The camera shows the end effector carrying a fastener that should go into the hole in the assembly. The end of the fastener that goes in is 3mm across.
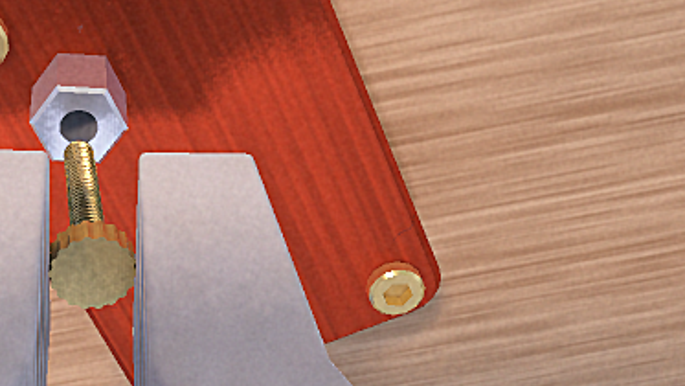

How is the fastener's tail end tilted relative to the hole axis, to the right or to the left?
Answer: right
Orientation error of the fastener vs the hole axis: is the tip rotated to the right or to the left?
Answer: left
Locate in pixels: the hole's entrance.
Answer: (78, 127)
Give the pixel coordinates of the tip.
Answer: (78, 153)
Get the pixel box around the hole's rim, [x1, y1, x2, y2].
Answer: [59, 110, 98, 144]
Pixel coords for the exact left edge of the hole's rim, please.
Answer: (59, 127)
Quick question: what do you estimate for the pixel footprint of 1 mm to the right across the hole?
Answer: 10.2
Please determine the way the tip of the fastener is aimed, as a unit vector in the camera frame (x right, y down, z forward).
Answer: [-0.09, -0.49, 0.87]
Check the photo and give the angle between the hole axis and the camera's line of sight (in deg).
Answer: 29
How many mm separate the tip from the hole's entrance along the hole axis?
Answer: 4.3 mm
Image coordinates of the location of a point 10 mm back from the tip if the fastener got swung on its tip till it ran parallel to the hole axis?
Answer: (78, 210)
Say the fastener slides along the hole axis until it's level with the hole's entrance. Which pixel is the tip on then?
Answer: (78, 131)
